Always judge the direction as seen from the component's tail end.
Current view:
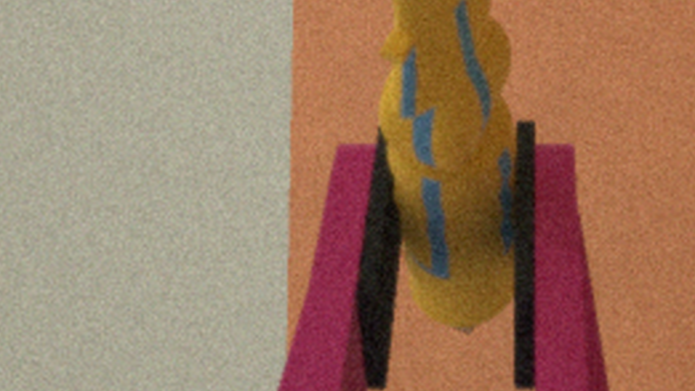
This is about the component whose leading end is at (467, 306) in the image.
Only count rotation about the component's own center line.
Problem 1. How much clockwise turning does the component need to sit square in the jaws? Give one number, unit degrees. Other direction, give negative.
-22
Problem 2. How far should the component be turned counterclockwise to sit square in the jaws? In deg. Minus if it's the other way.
+22
